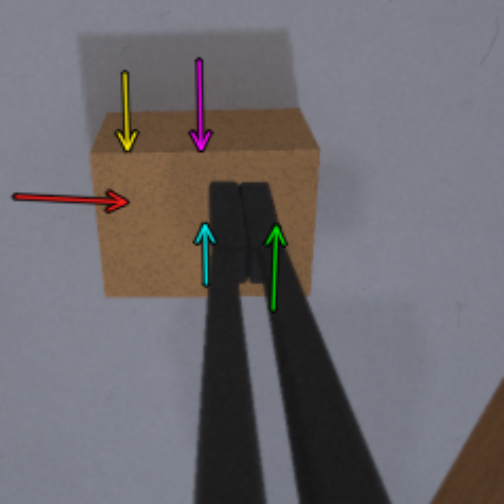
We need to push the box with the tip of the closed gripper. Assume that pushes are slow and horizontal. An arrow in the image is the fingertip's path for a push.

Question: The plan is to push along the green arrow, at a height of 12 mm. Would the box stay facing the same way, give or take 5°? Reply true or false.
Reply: false
